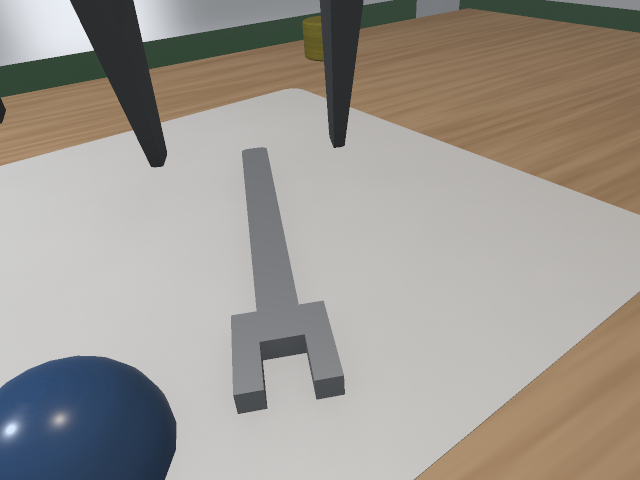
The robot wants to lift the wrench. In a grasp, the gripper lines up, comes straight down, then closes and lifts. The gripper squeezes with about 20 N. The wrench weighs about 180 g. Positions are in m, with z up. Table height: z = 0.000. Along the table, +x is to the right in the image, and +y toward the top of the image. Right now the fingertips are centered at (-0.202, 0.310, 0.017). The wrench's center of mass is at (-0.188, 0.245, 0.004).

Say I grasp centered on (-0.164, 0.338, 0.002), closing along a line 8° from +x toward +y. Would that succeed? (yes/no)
no
